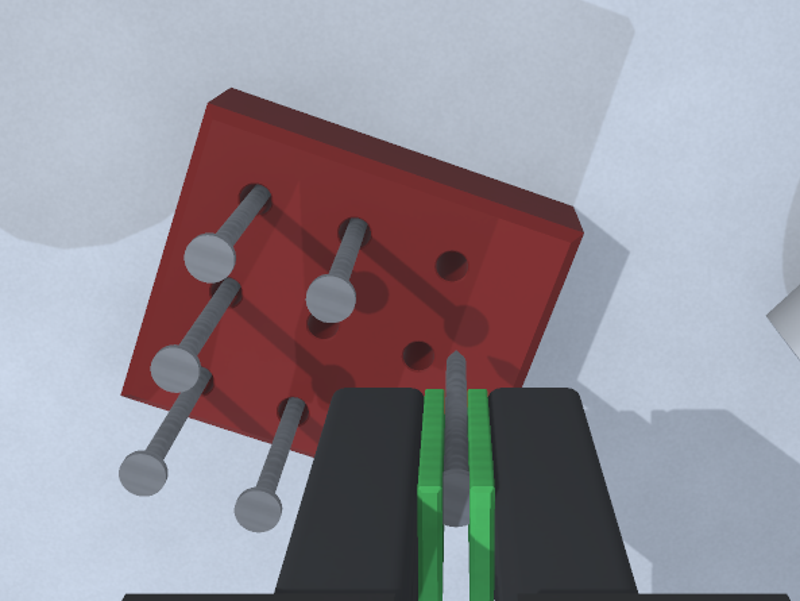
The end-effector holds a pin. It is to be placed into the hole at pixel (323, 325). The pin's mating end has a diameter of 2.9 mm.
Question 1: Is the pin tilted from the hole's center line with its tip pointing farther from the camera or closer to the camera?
Farther
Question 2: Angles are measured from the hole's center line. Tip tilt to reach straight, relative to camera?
2.5° toward the camera.
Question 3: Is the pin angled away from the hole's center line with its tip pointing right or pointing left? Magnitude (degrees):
Right, 0.1°
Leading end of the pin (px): [456, 351]
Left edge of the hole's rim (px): [307, 322]
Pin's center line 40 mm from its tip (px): [456, 482]
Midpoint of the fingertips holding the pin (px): [456, 440]
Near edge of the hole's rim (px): [325, 310]
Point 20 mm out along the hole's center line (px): [303, 379]
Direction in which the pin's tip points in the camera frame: [0.00, -0.20, 0.98]
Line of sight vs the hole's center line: 23.5°
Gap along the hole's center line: 8 mm
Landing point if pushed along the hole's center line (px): [456, 330]
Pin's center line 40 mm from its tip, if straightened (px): [453, 496]
